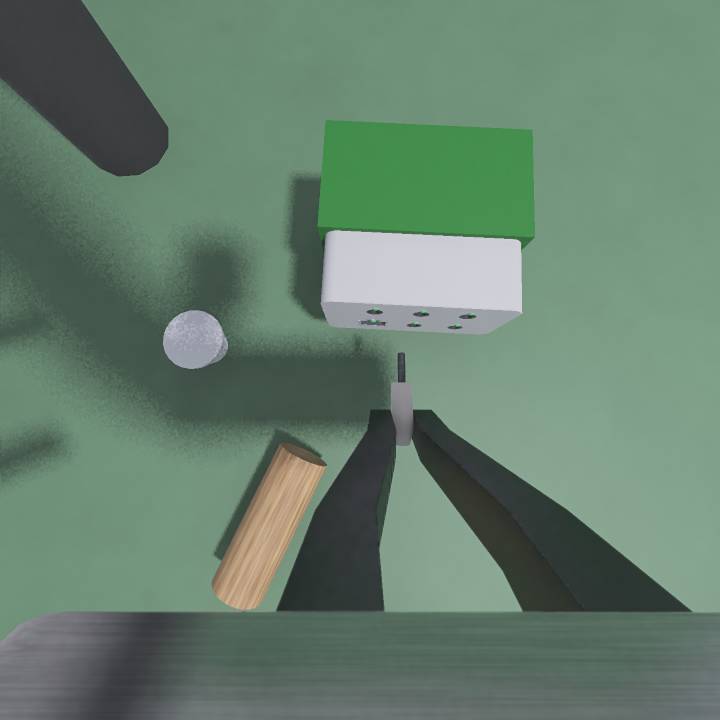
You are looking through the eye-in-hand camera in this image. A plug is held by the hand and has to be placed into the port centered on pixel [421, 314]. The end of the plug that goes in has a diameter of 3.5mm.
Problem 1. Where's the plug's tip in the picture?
x=401, y=352

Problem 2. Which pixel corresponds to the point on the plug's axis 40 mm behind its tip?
x=402, y=441

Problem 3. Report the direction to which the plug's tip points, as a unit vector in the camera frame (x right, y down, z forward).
[0.00, -0.99, 0.14]

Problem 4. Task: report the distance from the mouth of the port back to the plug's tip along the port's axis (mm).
15.7 mm

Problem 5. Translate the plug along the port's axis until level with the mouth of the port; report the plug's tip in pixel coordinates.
x=402, y=319

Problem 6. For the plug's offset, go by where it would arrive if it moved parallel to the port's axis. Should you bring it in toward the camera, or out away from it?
In toward the camera

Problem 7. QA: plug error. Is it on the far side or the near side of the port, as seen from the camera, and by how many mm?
Far side, 9.4 mm

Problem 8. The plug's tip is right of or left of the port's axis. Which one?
Left

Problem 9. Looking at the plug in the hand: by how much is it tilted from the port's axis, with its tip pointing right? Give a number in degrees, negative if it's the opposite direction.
-2.8

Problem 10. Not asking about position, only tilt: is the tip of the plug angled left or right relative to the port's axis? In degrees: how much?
Left, 2.8°
